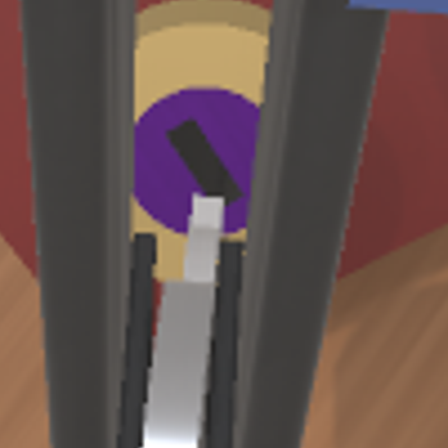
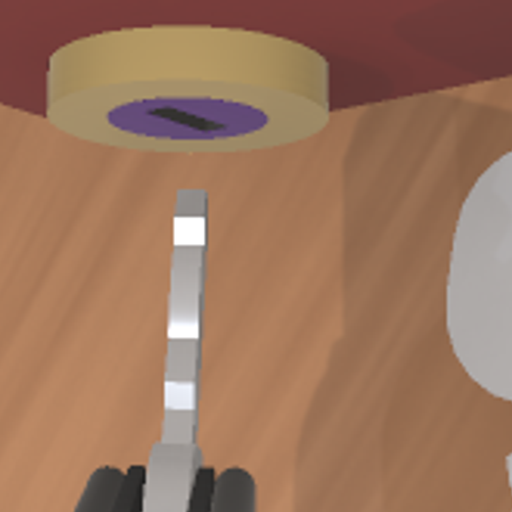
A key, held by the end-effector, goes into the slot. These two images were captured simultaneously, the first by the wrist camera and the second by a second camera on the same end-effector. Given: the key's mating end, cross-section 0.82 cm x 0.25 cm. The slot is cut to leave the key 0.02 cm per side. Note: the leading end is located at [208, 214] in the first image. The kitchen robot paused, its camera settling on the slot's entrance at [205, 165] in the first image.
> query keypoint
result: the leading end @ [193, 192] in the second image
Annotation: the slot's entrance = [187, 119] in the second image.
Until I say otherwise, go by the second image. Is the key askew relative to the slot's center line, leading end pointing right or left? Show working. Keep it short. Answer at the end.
Leading end at [193, 192]
20 mm back along its center line: [180, 421]
If it were straight, that would be at [191, 422]
The difference has a component of 10.6 px left
At about 11.84 px/mm, that's 10.6 / 11.84 = 0.9 mm
Its tail end leans asin(0.9 / 20) = 3° that way, so its leading end points right
Answer: Right
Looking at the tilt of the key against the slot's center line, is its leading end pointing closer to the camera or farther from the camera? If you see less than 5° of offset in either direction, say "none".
none
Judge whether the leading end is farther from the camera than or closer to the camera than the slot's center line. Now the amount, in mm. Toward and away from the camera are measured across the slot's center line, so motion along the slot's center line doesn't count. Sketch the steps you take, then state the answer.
The second image: leading end at [193, 192], slot at [187, 119]
The first image: leading end at [208, 214], slot at [205, 165]
Let g be the gap along the axis, d the offset away from the second image's camera, and s the offset to the right in the second image
s ≈ 0.6 mm
In the second image it looks 6.4 mm out along the axis: 0.97 g + 0.26 d = 6.4
In the first image it looks 3.9 mm out along the axis: 0.51 g + 0.86 d + 0.07 s = 3.9
Solving: g = 6.4 mm, d = 0.7 mm
Answer: Farther, 0.7 mm
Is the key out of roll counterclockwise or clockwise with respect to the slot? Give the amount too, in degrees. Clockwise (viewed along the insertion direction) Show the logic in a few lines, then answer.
Across its leading end, its midline runs from [178, 192] to [207, 193]
Matched to the slot, that would run from [182, 194] to [204, 191]
So it's rolled about 36° clockwise
Answer: Clockwise, 36°
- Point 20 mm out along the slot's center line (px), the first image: [197, 302]
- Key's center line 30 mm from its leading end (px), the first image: [178, 434]
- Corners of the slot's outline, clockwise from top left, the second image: [142, 111], [168, 105], [231, 126], [205, 131]
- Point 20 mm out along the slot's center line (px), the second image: [185, 346]
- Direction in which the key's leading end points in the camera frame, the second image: [0.04, -0.94, 0.35]
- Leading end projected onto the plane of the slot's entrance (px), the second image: [194, 121]
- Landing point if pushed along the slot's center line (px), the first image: [210, 172]
